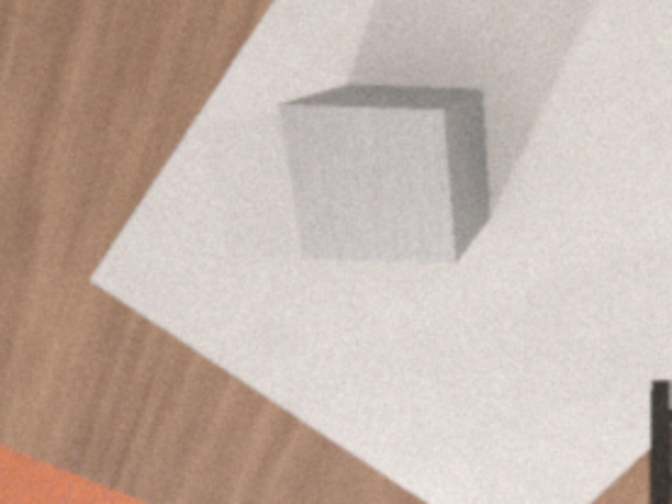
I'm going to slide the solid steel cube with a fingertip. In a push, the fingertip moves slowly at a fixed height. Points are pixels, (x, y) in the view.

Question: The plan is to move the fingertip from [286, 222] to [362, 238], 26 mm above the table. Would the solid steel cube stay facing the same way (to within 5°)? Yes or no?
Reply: No
